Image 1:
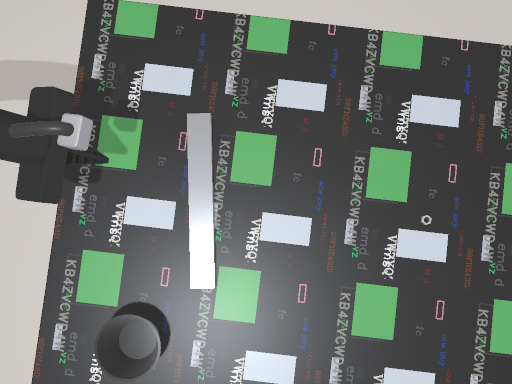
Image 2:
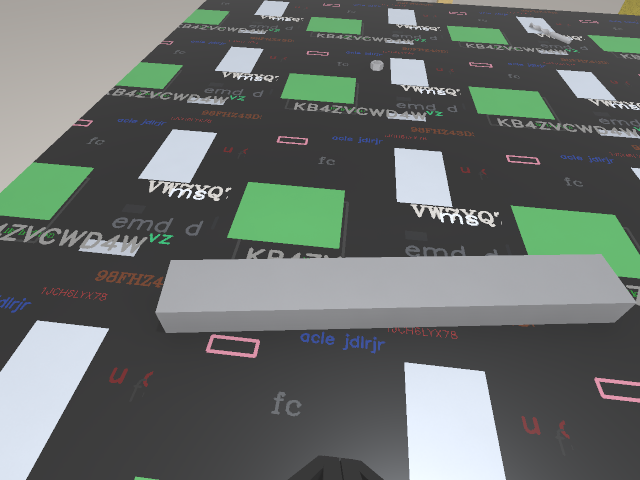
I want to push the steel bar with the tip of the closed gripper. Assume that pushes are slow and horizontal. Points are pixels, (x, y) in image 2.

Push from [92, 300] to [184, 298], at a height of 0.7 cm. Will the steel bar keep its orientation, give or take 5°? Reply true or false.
true
